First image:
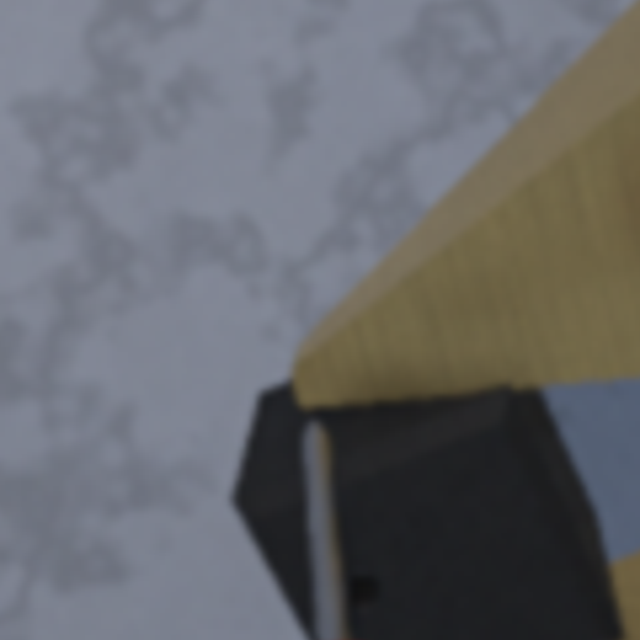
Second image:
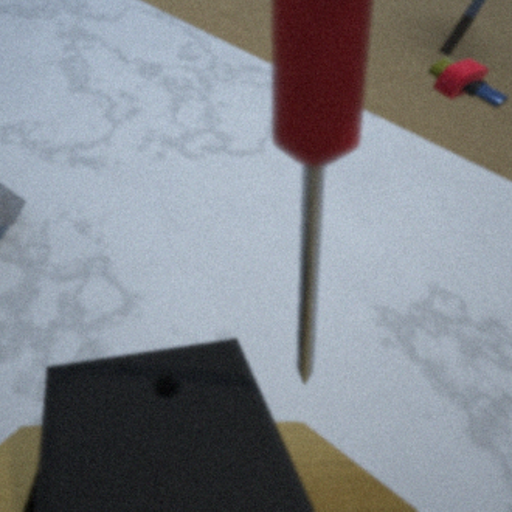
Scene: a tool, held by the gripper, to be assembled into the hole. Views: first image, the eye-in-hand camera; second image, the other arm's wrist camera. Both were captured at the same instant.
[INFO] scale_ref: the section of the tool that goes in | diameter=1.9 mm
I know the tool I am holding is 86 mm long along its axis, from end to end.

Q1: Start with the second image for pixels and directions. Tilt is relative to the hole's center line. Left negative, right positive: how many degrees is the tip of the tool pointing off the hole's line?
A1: 4.9°
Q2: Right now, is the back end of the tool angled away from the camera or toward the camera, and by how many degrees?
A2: Toward the camera, 6.6 degrees
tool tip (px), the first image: (313, 421)
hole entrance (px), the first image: (363, 591)
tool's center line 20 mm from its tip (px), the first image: (327, 570)
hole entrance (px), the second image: (165, 385)
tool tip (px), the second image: (304, 384)
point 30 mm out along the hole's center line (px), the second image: (163, 149)
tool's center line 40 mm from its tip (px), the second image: (318, 45)
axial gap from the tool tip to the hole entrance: 0 mm
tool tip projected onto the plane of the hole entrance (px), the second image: (304, 386)
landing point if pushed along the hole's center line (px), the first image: (314, 419)
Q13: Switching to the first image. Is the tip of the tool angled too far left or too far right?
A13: Too far left
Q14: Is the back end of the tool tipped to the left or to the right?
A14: right
